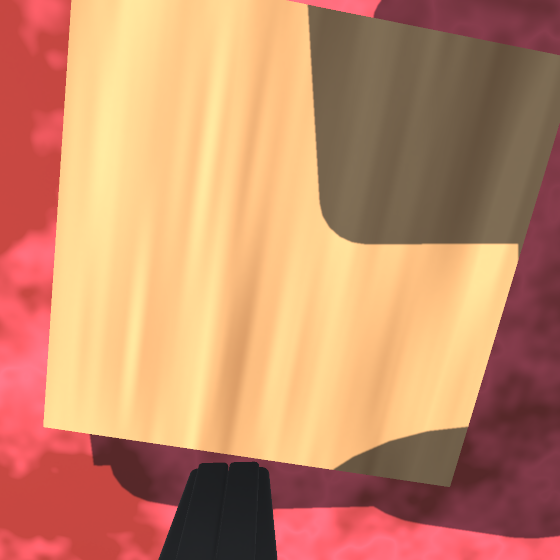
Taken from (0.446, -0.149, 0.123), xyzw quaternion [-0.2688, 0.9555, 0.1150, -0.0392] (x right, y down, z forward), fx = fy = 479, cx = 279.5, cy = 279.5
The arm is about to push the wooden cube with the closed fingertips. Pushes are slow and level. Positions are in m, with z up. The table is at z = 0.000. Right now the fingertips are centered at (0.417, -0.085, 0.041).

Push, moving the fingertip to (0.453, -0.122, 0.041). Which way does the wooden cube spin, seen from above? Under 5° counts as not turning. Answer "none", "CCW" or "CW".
CW

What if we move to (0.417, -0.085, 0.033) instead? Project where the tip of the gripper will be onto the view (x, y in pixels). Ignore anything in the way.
(235, 489)

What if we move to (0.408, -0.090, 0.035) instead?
(283, 501)
